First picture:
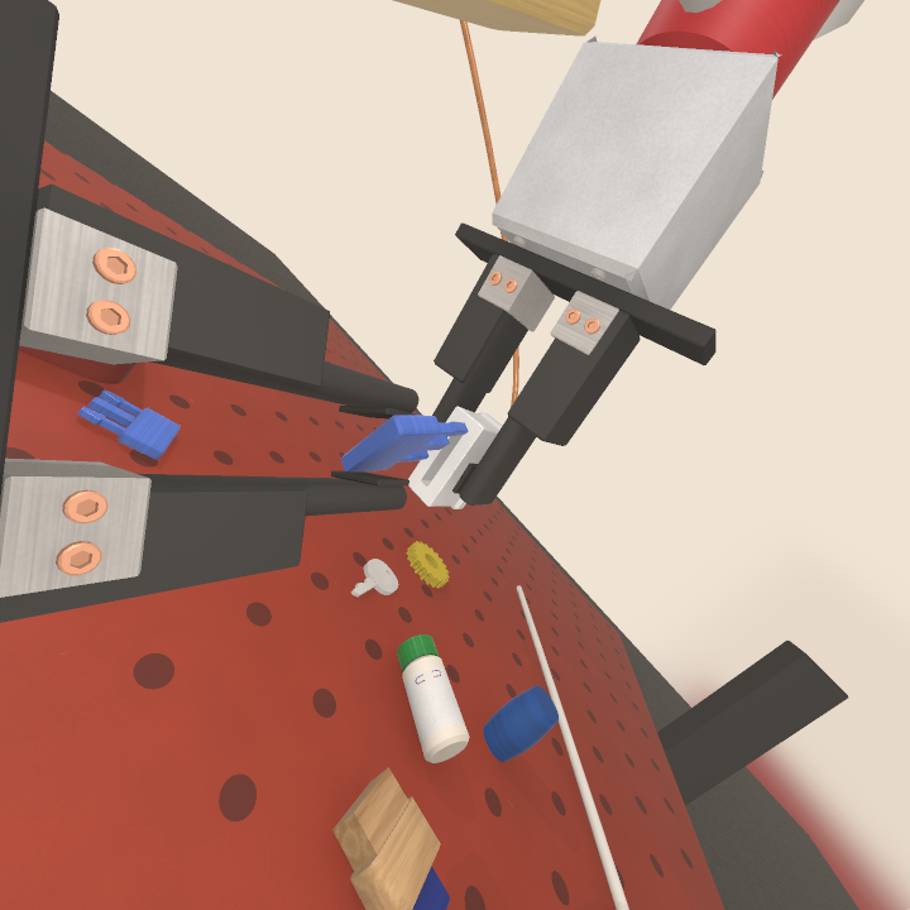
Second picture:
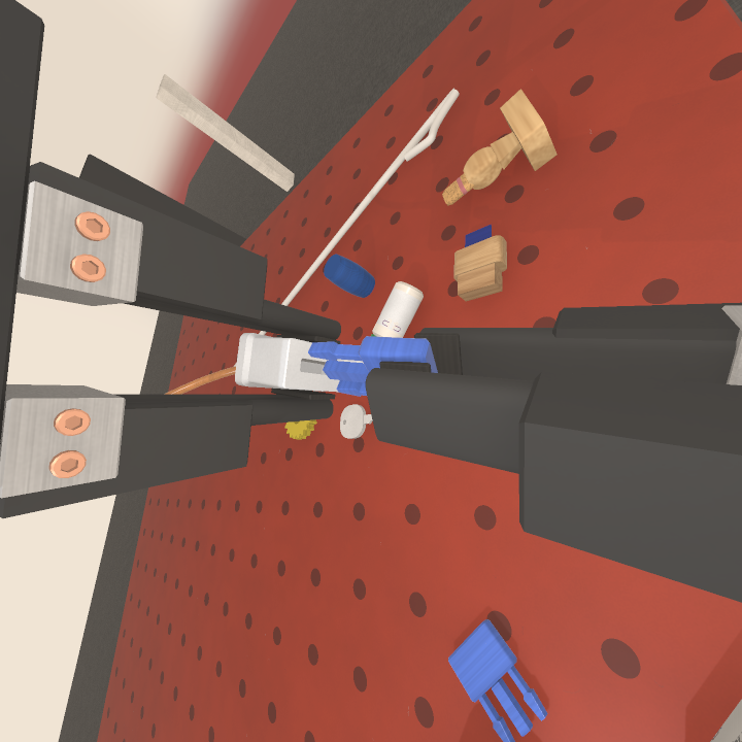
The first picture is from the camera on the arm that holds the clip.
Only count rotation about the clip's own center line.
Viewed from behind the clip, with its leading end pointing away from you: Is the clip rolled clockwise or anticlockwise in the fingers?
anticlockwise

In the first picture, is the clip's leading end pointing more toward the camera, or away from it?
away
